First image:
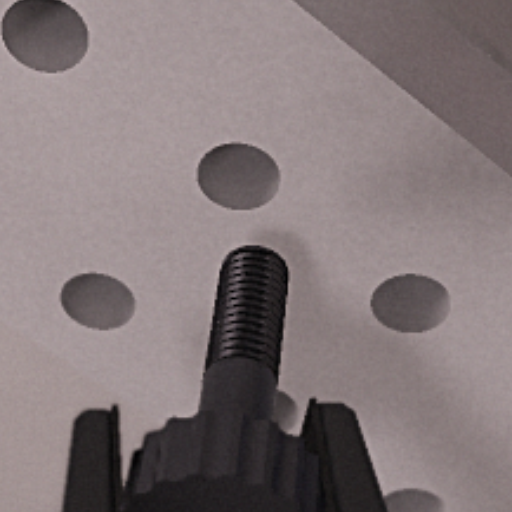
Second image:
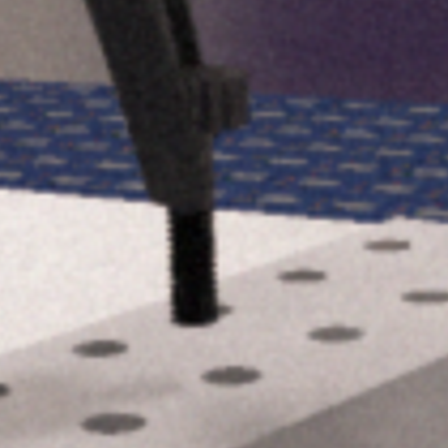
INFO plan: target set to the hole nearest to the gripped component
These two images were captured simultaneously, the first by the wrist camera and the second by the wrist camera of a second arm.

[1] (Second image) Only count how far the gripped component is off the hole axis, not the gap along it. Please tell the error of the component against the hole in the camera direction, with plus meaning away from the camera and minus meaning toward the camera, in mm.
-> -2.2 mm

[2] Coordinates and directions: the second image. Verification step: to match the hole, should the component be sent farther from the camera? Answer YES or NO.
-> YES

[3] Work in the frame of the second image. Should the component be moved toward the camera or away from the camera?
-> away from the camera

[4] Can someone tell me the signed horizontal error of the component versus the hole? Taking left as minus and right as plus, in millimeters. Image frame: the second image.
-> -4.1 mm
